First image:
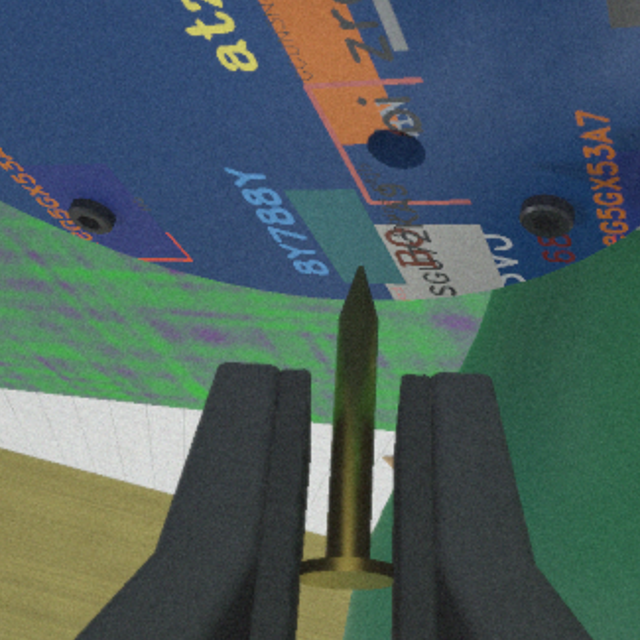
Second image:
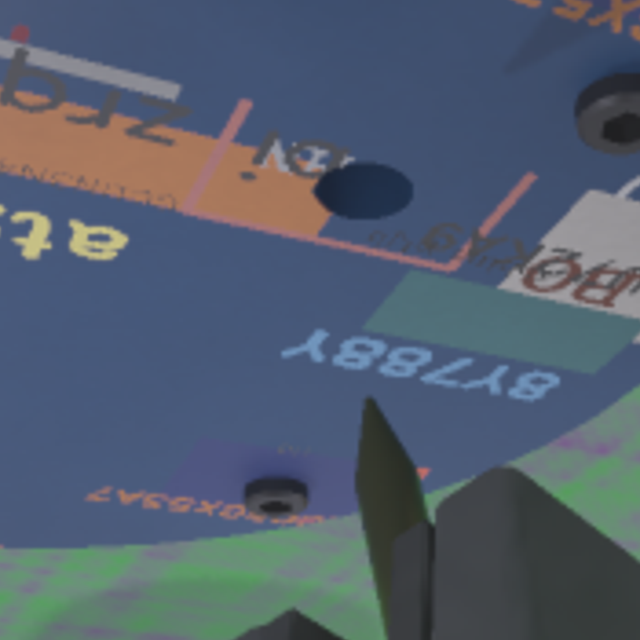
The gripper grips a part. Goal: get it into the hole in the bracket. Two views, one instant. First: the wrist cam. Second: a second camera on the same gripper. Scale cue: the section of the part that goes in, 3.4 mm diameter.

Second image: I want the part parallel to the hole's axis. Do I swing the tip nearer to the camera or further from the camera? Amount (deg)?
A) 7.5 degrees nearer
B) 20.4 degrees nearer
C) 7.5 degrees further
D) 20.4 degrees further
A
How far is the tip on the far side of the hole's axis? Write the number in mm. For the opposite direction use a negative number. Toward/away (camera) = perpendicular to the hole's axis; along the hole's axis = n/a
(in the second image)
0
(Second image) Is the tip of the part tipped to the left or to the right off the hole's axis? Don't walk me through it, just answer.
left
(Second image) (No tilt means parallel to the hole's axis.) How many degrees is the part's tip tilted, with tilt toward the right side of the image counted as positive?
-8.6°
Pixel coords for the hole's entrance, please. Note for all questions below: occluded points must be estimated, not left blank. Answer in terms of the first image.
(396, 149)
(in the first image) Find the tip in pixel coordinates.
(360, 266)
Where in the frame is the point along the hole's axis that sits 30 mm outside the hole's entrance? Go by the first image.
(312, 451)
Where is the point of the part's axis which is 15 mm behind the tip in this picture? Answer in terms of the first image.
(353, 431)
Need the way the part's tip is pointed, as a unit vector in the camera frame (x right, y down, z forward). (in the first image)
[0.02, -0.92, 0.40]
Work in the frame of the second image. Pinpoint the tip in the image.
(369, 398)
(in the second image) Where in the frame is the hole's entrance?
(364, 192)
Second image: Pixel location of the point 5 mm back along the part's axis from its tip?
(386, 477)
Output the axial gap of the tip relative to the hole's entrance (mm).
13
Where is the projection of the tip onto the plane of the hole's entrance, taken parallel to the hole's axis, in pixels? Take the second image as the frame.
(361, 193)
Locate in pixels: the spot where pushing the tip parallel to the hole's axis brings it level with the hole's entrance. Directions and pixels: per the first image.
(394, 149)
